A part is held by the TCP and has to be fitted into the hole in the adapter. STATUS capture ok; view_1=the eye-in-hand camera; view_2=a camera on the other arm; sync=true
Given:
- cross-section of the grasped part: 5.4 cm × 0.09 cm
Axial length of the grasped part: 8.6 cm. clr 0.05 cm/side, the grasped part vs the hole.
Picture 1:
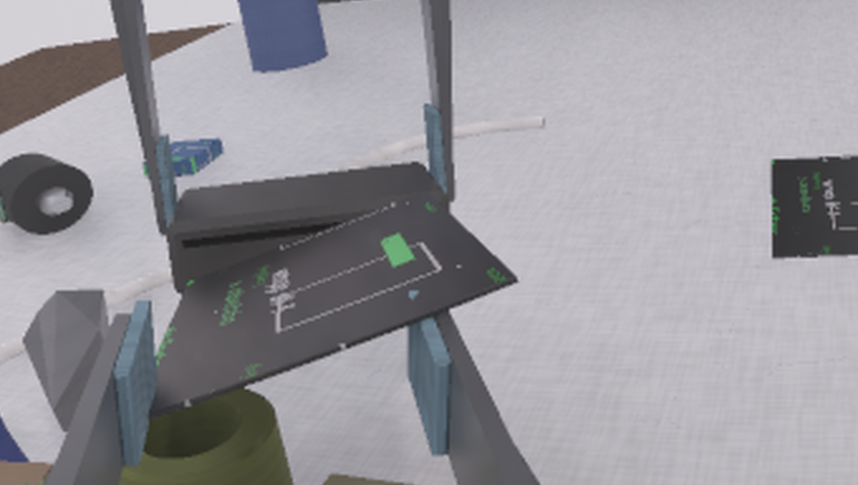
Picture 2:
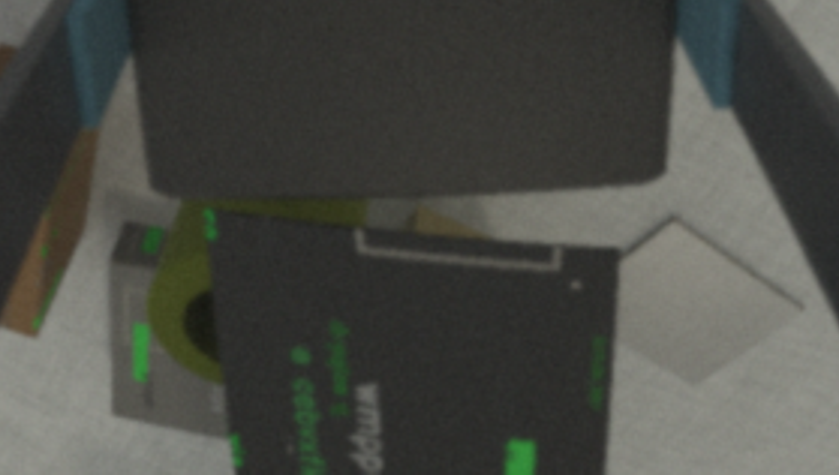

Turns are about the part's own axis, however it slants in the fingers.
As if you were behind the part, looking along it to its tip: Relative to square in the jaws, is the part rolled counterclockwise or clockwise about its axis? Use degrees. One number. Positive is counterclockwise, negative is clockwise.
19
